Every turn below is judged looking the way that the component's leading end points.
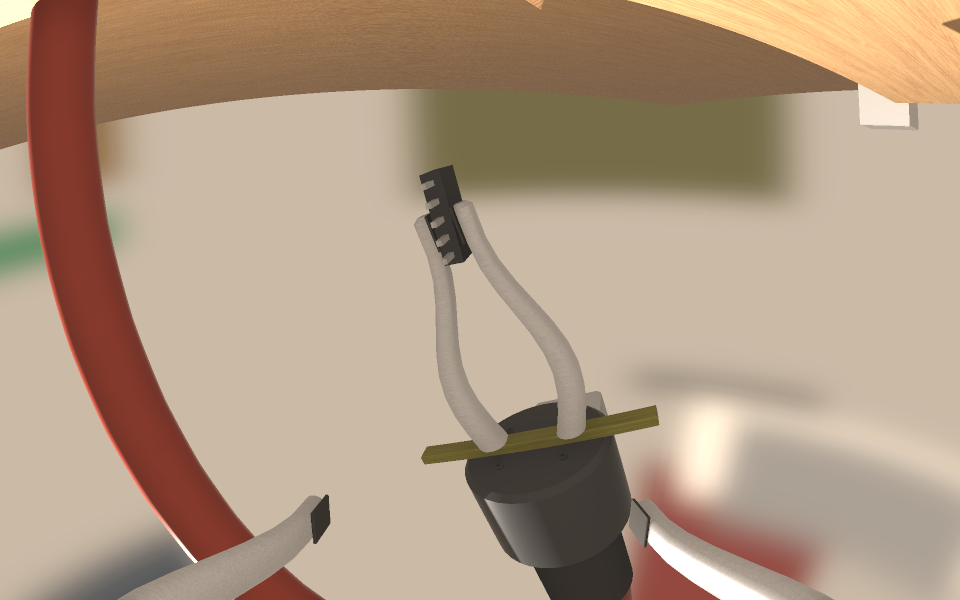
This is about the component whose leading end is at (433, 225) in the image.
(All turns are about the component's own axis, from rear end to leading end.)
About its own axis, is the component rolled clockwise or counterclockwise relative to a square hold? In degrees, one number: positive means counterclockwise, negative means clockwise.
7
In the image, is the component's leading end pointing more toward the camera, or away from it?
toward
